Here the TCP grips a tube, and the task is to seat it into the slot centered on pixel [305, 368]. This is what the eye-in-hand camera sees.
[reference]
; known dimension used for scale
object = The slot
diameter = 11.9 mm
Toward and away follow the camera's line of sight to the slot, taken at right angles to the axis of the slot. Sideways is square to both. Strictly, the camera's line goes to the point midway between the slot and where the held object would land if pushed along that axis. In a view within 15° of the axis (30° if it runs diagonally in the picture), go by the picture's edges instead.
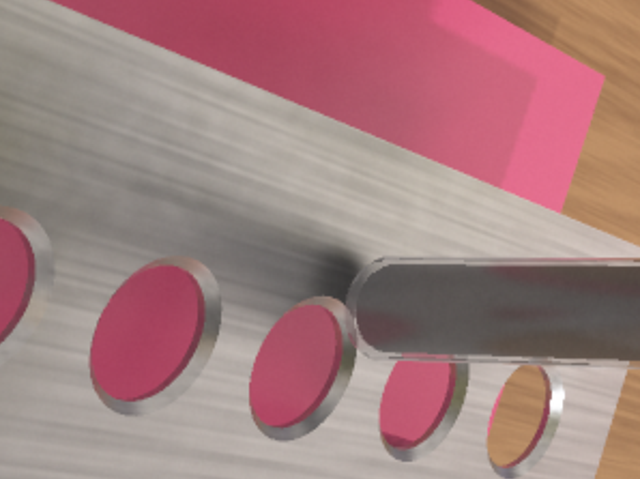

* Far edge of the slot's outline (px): (343, 377)
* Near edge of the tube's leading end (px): (346, 298)
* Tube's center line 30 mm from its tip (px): (629, 312)
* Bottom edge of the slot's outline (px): (281, 429)
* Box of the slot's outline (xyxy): [257, 306, 349, 430]
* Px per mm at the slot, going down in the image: 11.0
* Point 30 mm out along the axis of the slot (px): (550, 441)
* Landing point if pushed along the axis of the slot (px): (356, 302)
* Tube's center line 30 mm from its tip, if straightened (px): (621, 374)
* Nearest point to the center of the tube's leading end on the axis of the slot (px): (325, 374)
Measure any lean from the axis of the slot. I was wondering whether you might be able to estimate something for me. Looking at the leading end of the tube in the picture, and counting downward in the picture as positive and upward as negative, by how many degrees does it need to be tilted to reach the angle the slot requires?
-10°
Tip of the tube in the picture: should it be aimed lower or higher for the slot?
higher
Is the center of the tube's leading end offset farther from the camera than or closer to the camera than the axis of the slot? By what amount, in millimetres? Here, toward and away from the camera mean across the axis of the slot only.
Farther, 4 mm
